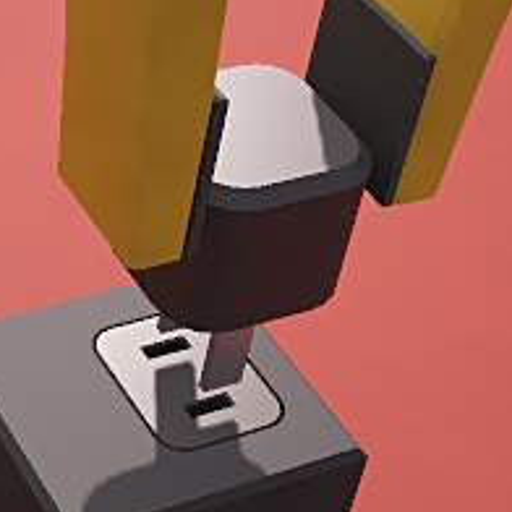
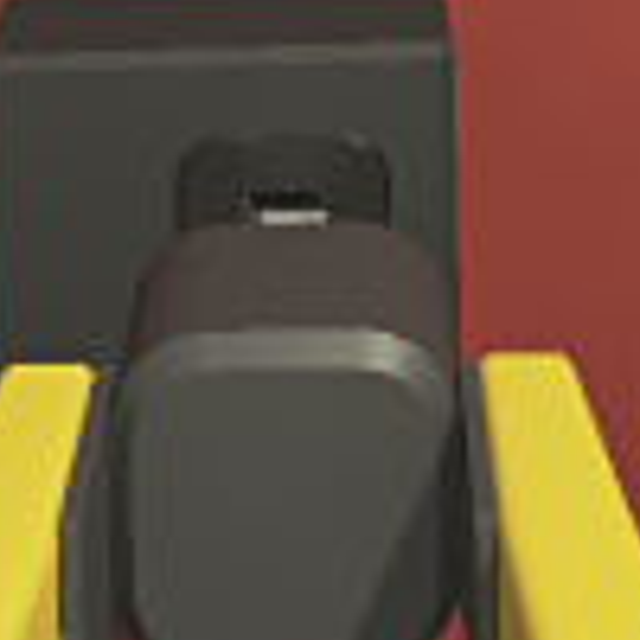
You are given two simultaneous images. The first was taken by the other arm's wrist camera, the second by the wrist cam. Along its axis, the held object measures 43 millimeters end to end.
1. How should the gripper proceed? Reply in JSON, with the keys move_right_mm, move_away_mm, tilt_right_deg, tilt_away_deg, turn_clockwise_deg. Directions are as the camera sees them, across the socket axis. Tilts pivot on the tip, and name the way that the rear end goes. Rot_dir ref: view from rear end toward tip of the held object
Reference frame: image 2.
{"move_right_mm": -1.3, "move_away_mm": 0.3, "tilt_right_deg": 0, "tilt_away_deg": 0, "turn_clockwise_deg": -1}
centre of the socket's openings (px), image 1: (187, 375)
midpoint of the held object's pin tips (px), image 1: (197, 356)
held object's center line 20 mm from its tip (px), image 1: (221, 254)
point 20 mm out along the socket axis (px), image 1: (209, 275)
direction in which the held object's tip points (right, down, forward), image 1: [-0.09, 0.76, 0.64]
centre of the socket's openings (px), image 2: (285, 268)
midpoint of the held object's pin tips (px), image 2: (296, 281)
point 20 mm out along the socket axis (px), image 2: (279, 362)
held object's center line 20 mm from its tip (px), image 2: (292, 378)
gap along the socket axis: 3.5 mm
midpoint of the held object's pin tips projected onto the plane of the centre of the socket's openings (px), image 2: (297, 266)
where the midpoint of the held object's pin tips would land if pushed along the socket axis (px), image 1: (193, 373)
